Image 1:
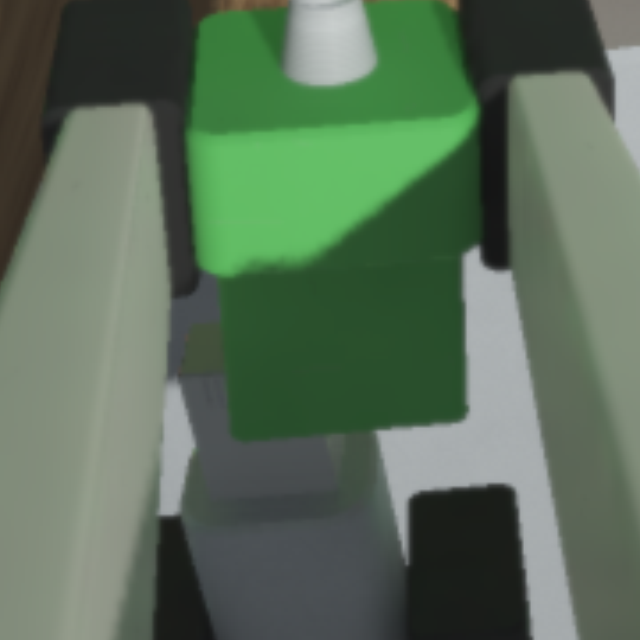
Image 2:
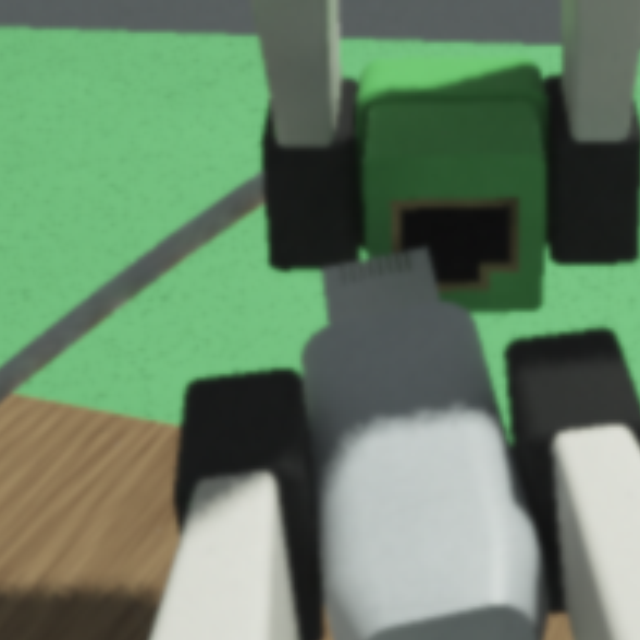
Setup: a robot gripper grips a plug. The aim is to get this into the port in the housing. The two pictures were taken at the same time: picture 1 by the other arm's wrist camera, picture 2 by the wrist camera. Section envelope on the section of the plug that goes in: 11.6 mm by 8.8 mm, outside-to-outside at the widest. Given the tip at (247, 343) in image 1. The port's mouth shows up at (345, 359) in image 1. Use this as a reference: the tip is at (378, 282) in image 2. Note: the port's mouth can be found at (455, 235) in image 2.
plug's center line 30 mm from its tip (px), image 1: (308, 585)
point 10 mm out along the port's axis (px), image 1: (351, 456)
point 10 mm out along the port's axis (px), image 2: (457, 277)
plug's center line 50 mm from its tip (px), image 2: (439, 608)
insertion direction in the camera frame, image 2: [-0.04, -0.35, 0.94]
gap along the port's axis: 1 mm
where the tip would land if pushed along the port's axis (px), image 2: (378, 278)
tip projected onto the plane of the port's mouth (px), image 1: (246, 332)
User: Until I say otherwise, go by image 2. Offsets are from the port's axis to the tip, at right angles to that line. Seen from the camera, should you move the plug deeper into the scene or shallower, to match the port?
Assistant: Shallower
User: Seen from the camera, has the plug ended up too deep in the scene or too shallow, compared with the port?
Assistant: Too deep
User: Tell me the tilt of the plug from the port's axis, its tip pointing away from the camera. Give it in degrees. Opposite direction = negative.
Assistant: -6
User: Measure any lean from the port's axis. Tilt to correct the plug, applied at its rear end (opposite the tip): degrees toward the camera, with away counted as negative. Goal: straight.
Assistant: 6°
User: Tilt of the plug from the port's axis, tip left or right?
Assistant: left
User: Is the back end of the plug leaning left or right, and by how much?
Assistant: Right, 7°
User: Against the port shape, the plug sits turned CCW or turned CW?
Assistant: CCW
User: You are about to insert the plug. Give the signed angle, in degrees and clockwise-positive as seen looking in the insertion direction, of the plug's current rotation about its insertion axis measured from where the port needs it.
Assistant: -8°
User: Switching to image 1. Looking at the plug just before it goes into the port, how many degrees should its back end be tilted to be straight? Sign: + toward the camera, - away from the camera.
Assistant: +6°
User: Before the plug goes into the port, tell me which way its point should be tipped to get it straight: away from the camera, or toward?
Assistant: Away
